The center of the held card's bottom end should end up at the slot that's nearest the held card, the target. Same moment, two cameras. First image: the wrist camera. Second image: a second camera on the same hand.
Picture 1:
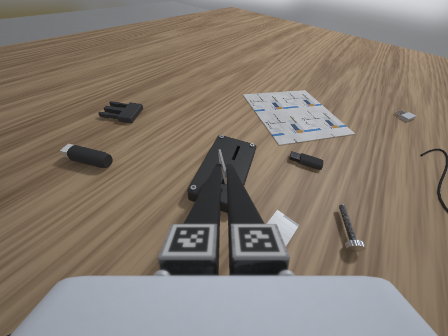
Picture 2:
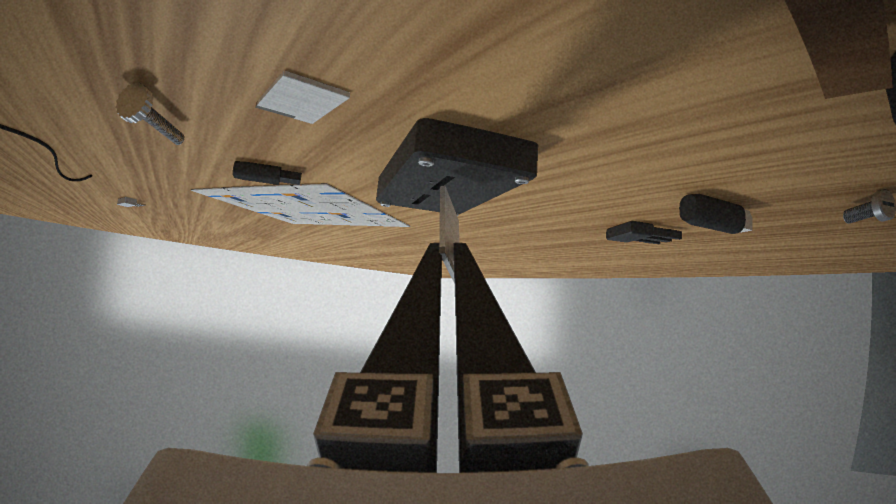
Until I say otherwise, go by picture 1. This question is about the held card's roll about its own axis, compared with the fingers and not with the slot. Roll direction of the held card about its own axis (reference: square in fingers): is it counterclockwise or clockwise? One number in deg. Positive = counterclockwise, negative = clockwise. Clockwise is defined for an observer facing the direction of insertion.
14
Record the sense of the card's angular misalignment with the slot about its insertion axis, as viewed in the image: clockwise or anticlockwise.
anticlockwise
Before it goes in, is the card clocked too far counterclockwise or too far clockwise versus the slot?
counterclockwise
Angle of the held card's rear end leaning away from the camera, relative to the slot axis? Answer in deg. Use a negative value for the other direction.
-27
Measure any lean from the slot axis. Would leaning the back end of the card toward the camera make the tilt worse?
Yes
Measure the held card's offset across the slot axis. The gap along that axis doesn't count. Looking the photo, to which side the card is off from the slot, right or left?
Left
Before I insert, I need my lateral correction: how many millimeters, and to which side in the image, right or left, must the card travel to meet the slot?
3.8 mm, right
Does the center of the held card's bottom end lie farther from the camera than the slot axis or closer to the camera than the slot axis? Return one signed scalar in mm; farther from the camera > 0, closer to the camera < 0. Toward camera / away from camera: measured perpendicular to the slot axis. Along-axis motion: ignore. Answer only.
-6.0
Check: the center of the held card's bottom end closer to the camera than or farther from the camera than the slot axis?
Closer
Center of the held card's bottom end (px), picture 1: (223, 172)
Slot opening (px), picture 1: (226, 175)
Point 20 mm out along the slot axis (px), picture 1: (228, 161)
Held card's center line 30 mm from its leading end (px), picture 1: (222, 163)
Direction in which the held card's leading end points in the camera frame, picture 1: [0.00, 0.27, 0.96]
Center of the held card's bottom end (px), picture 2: (450, 204)
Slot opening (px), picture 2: (441, 183)
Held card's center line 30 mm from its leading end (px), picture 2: (450, 265)
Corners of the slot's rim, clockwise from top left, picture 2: (429, 189), (446, 175), (455, 177), (437, 190)
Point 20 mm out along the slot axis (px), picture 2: (437, 228)
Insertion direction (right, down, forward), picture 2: [0.09, -0.99, 0.11]
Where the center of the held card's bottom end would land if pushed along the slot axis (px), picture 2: (452, 180)
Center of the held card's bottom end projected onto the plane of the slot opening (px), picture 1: (222, 178)
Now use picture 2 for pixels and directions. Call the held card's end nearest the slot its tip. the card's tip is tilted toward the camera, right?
no
